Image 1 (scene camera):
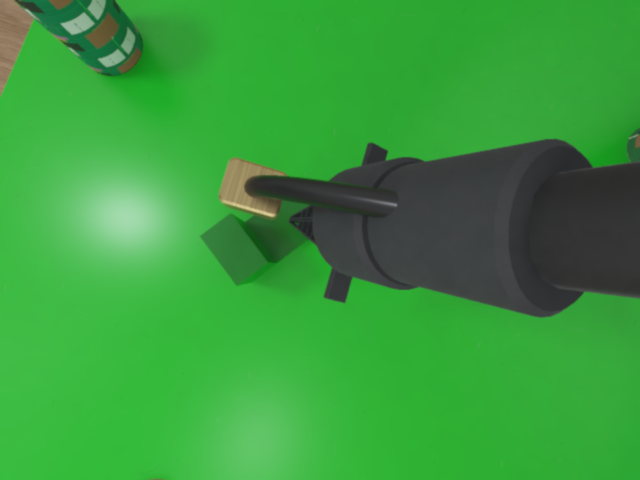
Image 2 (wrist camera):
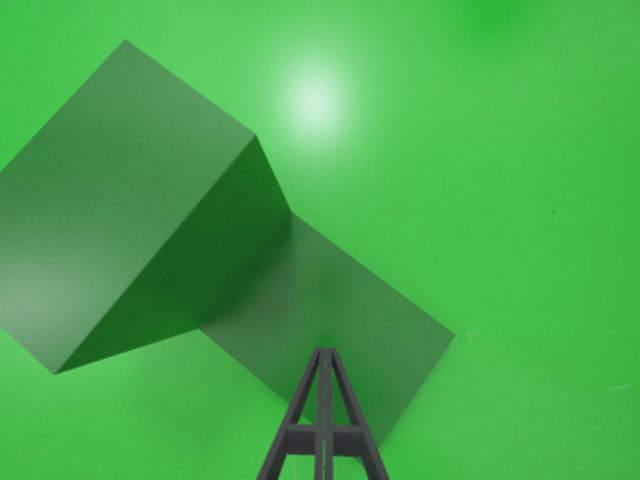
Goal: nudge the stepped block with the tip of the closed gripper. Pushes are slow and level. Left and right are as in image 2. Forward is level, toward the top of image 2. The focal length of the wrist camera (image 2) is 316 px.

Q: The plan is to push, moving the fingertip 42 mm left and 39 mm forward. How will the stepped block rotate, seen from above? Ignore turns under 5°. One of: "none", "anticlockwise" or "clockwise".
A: none

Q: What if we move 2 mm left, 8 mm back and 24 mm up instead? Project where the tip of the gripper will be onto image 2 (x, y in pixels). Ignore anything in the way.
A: (317, 416)

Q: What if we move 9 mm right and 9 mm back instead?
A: (356, 386)

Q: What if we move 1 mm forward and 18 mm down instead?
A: (325, 340)

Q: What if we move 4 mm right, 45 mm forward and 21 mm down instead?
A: (335, 220)

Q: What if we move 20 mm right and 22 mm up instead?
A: (411, 374)
